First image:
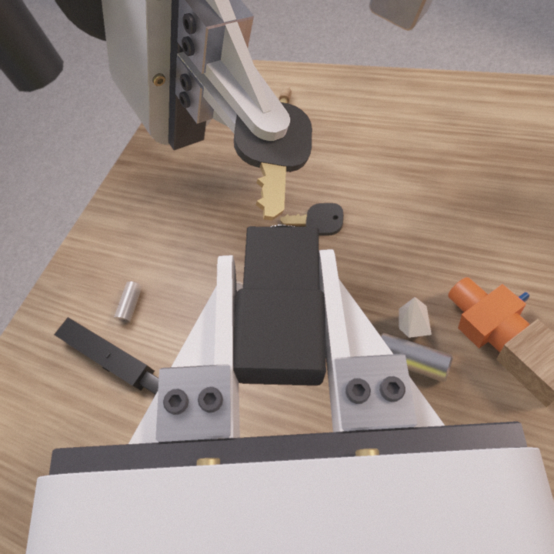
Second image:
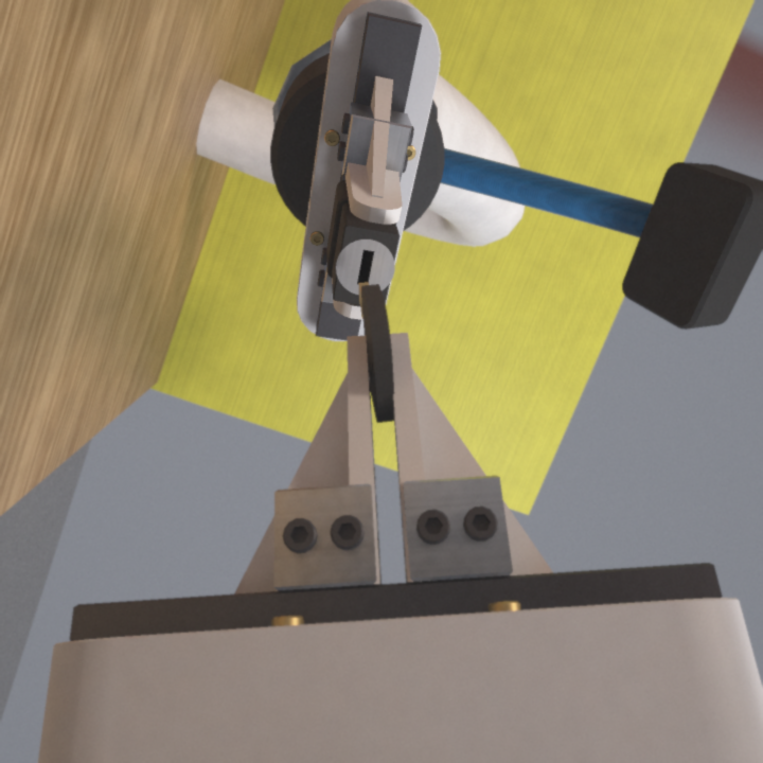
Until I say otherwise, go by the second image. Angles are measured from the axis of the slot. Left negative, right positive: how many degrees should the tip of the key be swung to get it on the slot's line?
2°
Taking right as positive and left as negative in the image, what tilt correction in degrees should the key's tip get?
2°
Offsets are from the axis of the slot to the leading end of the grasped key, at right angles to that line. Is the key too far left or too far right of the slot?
left
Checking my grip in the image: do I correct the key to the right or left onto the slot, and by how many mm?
Right, 1.3 mm
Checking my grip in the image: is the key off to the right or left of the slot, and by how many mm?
Left, 1.3 mm
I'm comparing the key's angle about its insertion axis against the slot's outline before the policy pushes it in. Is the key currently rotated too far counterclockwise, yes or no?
Yes.
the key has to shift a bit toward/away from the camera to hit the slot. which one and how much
toward, 4.4 mm
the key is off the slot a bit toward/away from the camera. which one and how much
away, 4.4 mm
